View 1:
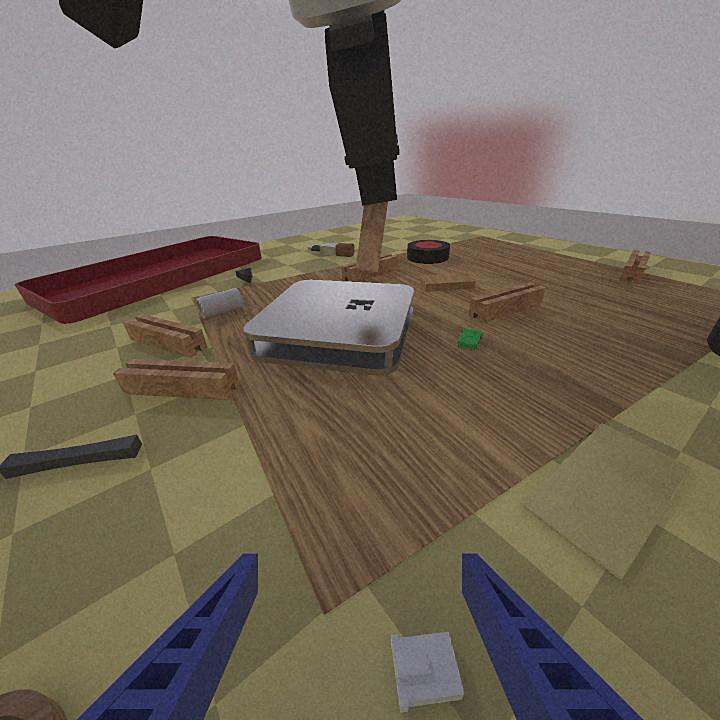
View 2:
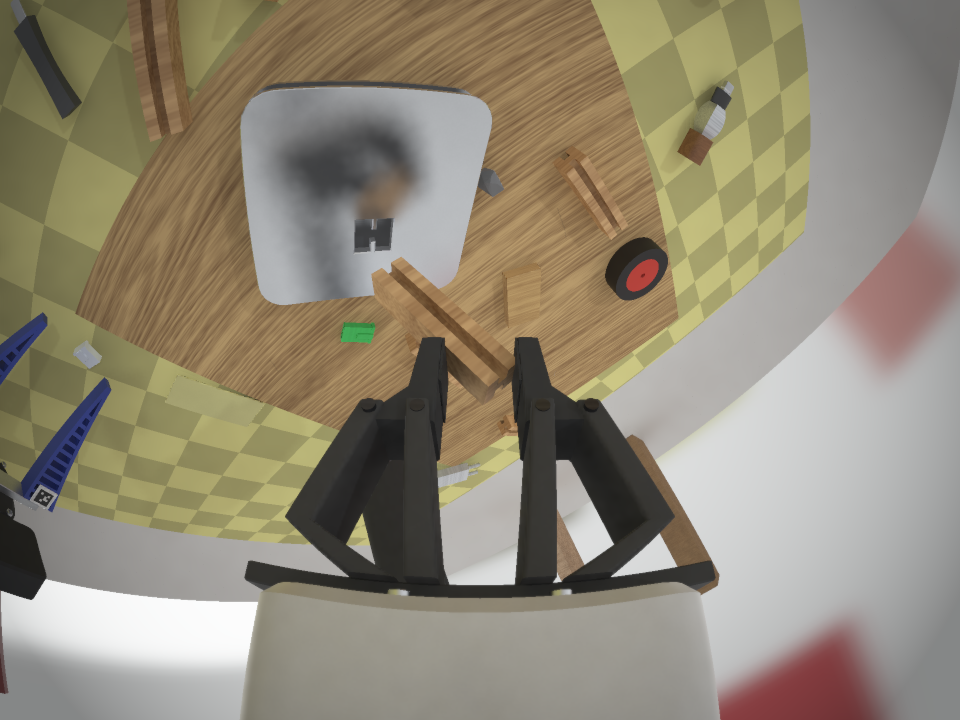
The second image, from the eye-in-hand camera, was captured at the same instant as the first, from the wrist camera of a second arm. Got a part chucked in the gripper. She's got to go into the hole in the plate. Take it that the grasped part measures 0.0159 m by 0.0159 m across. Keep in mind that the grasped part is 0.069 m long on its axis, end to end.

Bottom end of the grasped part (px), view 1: (367,269)
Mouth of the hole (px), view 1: (360,304)
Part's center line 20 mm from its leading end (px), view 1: (371,240)
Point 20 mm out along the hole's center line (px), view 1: (359,278)
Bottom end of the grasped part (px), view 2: (387,277)
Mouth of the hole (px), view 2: (373,236)
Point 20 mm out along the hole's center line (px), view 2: (380,259)
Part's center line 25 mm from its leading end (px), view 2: (423,311)
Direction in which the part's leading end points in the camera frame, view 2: [-0.70, -0.65, 0.31]
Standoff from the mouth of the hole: 26.5 mm
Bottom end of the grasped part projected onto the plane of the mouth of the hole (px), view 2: (377,246)
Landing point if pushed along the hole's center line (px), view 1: (368,303)

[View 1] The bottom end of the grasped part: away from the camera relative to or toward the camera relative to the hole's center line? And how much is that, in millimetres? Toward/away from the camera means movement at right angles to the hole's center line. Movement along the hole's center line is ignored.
0.8 mm away

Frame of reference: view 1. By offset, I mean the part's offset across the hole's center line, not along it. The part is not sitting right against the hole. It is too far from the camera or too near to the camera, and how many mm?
Too far from the camera, by 0.8 mm.

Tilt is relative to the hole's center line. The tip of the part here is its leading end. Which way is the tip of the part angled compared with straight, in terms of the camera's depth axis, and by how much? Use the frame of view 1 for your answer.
Toward the camera, 24°

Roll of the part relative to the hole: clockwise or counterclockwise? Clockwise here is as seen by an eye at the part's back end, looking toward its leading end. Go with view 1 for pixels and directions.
Counterclockwise

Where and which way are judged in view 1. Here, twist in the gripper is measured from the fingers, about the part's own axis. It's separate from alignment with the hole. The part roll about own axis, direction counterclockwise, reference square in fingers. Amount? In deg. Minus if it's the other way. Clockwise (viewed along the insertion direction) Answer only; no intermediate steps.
-9

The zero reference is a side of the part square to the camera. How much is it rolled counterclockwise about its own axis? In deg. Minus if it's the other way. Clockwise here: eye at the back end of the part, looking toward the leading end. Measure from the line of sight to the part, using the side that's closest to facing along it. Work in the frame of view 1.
-1

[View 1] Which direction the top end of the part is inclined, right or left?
It is inclined to the right.

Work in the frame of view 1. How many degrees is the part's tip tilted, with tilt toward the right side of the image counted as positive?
-10°

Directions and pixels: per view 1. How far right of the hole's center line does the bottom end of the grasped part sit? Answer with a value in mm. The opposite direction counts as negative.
6.2

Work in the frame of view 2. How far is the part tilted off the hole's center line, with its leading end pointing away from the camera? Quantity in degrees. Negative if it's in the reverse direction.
-12

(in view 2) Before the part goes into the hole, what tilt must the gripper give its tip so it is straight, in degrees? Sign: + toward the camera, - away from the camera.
-12°

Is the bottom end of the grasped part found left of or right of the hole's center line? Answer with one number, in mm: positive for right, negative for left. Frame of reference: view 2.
0.5
